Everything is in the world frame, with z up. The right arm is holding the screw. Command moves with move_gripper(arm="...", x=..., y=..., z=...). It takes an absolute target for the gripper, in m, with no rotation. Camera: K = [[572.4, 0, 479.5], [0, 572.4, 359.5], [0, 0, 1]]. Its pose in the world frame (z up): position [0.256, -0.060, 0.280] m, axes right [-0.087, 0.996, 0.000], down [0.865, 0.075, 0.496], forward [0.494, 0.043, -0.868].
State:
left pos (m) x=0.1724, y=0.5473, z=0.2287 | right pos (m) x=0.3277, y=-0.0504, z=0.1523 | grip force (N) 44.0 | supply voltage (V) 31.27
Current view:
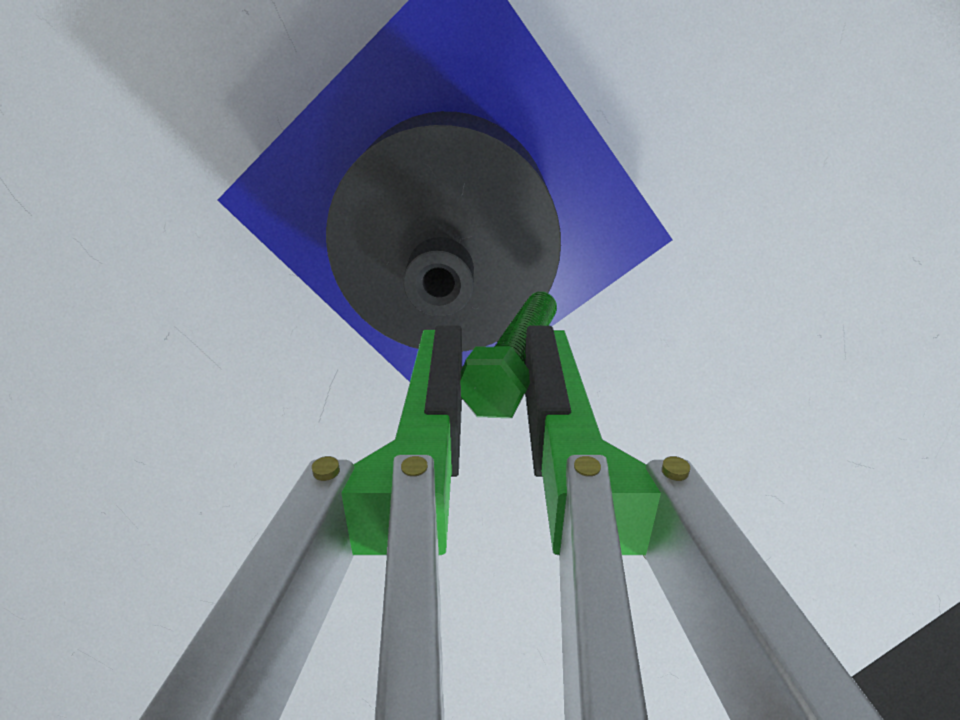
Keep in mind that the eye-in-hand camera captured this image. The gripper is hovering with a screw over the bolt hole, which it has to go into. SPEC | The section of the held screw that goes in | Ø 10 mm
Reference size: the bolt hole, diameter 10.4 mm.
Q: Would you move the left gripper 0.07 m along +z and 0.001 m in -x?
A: move_gripper(arm="left", x=0.1714, y=0.5473, z=0.2987)
